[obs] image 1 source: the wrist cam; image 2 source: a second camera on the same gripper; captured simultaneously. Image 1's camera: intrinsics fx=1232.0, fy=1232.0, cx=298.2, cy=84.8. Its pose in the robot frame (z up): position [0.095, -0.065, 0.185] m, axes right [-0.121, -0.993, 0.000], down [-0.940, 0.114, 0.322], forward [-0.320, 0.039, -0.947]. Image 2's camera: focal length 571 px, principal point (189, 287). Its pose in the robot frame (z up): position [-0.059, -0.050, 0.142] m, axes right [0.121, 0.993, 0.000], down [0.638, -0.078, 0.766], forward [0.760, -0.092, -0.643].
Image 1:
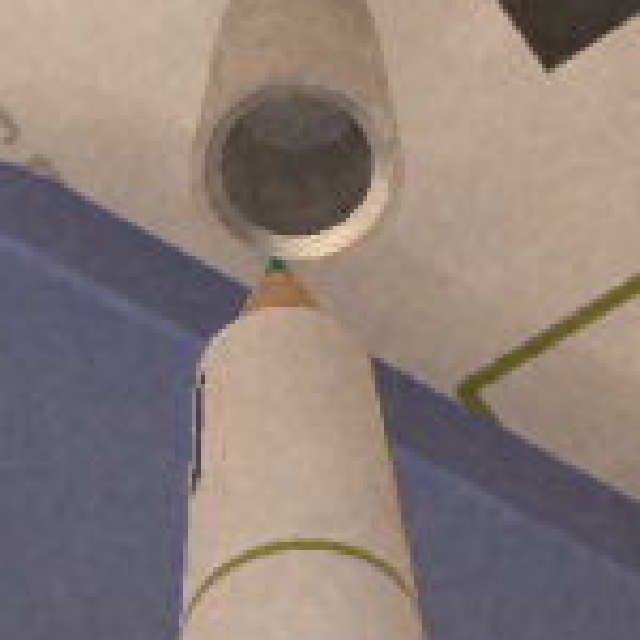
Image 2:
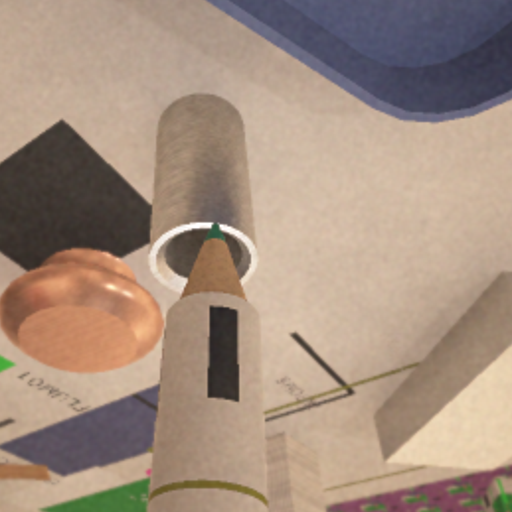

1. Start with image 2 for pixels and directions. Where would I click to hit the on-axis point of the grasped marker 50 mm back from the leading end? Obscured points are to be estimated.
(209, 439)
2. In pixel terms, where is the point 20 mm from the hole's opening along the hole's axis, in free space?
(204, 331)
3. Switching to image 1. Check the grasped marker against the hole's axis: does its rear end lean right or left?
Right
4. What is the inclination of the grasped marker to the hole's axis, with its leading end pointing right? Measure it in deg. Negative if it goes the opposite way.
-2.7
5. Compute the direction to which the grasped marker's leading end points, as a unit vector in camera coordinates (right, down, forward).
[-0.05, -0.32, 0.94]
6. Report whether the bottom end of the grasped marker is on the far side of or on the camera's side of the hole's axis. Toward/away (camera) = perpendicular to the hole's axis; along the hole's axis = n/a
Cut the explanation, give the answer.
Far side
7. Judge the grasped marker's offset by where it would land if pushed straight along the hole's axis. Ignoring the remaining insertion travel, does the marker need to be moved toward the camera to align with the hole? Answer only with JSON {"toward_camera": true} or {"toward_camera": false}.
{"toward_camera": true}
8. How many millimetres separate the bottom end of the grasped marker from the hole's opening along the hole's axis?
0 mm
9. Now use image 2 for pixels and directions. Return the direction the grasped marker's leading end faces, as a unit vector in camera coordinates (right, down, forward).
[0.05, -0.76, 0.64]
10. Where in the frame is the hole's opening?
(203, 262)
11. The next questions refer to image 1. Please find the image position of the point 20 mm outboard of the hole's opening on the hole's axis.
(296, 250)
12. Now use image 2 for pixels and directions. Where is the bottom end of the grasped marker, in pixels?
(215, 226)
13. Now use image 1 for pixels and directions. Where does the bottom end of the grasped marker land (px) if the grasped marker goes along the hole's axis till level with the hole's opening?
(276, 264)
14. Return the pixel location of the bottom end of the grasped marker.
(276, 265)
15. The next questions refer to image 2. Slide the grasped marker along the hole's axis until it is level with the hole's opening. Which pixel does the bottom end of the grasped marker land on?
(215, 225)
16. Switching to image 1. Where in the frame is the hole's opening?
(296, 173)
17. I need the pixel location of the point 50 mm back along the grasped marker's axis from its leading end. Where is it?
(295, 546)
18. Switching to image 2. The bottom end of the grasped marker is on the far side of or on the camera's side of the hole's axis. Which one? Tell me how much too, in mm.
Camera's side, 12 mm
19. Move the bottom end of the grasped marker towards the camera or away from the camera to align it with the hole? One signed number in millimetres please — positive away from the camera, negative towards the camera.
12
